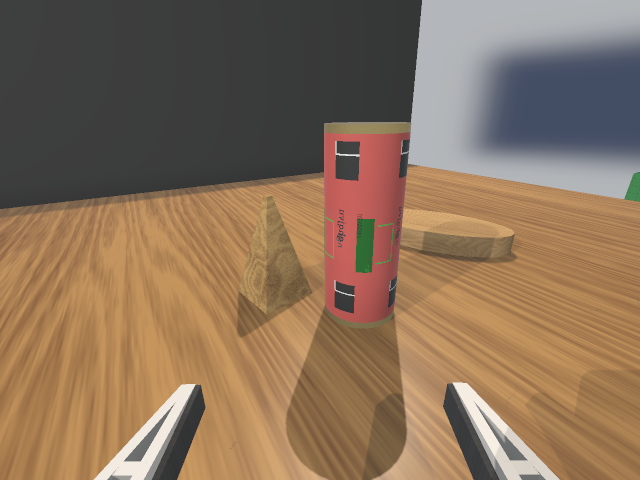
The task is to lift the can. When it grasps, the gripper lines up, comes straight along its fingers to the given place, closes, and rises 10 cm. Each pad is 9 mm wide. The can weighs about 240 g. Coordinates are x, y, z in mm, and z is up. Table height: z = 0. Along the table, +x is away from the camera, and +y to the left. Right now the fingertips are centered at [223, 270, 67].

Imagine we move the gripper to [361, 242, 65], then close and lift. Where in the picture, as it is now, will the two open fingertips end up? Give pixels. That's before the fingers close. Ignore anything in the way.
[313, 229] and [410, 229]

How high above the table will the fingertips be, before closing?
65 mm

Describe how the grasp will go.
It's held firmly, and lifts cleanly.

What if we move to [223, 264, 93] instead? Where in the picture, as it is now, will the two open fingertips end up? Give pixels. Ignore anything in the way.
[211, 317] and [483, 315]

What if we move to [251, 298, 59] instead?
[158, 346] and [336, 345]
